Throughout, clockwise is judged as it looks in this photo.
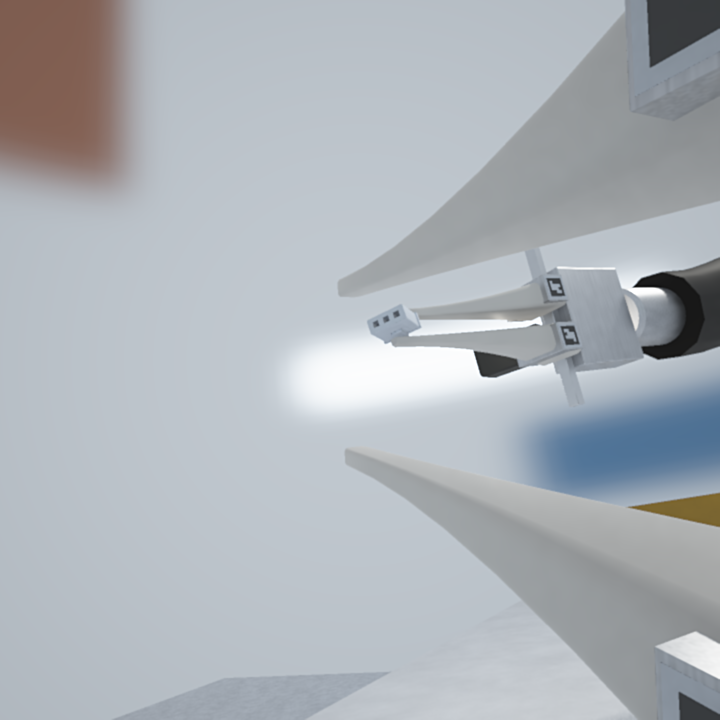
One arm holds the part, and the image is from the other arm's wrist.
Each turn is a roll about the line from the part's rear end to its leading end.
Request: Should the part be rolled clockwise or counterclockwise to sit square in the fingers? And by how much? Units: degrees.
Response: 8 degrees clockwise
